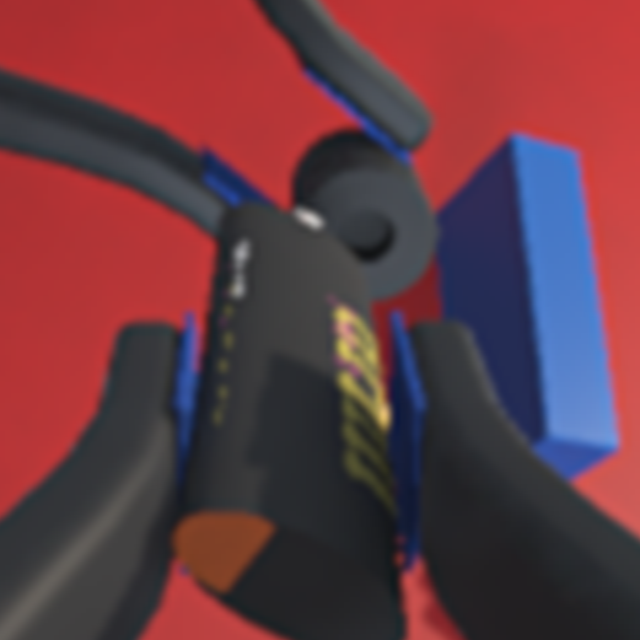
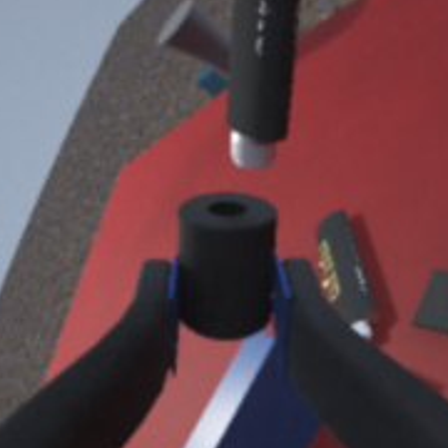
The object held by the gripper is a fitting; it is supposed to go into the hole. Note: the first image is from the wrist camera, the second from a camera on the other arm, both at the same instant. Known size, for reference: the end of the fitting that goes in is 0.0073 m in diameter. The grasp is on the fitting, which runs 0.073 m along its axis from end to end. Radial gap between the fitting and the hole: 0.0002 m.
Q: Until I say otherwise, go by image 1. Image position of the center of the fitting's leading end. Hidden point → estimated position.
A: (294, 236)

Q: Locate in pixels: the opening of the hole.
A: (366, 236)

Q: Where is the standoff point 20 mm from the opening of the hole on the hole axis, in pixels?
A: (379, 288)

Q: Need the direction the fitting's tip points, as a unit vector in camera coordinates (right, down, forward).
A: [0.03, -0.46, 0.89]

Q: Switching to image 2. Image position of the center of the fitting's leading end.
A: (252, 163)

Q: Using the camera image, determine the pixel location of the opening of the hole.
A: (227, 208)

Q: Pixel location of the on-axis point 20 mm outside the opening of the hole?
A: (228, 103)

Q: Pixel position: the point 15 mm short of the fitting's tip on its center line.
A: (260, 73)

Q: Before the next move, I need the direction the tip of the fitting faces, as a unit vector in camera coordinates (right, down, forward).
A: [-0.05, 0.87, 0.48]

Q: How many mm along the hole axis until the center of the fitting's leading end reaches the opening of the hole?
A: 11.9 mm

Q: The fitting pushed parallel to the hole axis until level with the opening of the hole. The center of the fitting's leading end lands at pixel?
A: (250, 229)

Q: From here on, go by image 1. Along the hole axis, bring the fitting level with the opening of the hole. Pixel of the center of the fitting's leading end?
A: (291, 207)

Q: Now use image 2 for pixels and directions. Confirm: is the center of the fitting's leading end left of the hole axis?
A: No

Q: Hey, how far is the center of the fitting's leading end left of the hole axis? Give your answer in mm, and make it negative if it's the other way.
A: -4.2

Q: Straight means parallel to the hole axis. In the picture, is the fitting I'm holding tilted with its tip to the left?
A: Yes

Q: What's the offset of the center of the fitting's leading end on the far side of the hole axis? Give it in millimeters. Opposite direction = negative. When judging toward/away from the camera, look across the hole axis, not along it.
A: -9.6

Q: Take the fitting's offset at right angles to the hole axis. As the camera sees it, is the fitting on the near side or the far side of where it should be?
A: the near side

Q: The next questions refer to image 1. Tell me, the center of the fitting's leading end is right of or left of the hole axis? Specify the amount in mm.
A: 8.9 mm left
